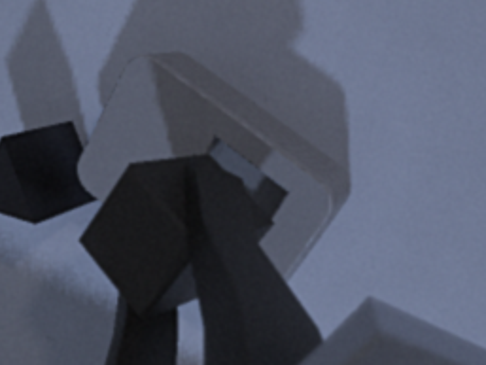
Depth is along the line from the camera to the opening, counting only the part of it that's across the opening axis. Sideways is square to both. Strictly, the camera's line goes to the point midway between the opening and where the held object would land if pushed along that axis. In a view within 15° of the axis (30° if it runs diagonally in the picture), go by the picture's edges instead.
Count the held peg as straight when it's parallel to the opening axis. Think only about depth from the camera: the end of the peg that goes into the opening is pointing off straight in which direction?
Toward the camera
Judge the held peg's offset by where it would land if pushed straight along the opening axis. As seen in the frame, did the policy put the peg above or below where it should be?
Below
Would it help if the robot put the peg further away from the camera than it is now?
Yes
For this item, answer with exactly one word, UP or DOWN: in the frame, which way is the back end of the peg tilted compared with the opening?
UP
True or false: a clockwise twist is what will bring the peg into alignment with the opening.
False
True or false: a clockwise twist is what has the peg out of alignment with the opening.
True
